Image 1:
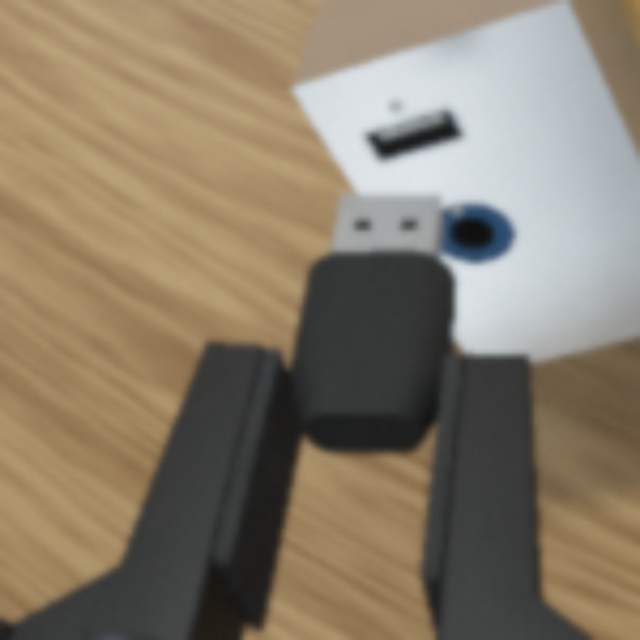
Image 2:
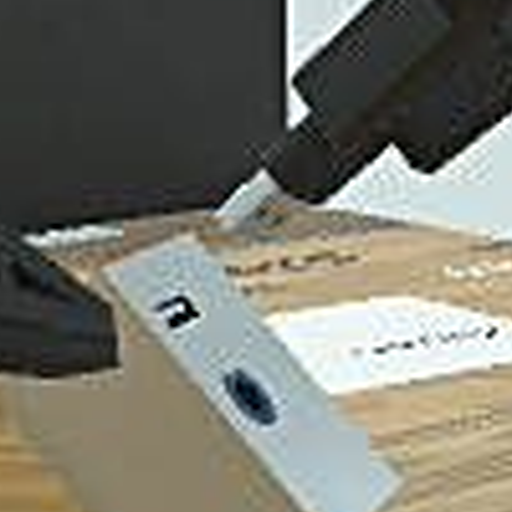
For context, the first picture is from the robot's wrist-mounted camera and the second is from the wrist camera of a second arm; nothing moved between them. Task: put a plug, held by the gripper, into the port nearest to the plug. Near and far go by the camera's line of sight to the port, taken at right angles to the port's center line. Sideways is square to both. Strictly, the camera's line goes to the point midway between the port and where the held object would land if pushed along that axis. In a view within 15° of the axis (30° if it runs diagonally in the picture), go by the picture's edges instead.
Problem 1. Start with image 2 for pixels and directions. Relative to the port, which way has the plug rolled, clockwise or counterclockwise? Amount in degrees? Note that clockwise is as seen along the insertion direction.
clockwise, 20.2 deg

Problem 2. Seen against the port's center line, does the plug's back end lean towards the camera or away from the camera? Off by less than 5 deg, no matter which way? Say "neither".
neither
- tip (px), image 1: (392, 207)
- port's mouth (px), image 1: (413, 135)
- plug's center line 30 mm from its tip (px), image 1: (367, 405)
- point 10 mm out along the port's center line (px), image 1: (404, 185)
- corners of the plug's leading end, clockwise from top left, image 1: (339, 193), (441, 192), (444, 220), (345, 221)
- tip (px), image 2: (239, 228)
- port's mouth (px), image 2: (177, 311)
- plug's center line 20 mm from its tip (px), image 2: (326, 150)
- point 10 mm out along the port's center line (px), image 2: (217, 274)
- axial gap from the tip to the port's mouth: 18 mm
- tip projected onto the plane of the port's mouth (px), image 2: (167, 295)
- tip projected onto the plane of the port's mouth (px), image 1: (409, 114)

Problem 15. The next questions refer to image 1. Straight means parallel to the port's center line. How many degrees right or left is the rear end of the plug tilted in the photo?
1.8° right.

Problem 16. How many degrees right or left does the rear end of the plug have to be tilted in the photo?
1.8° left.
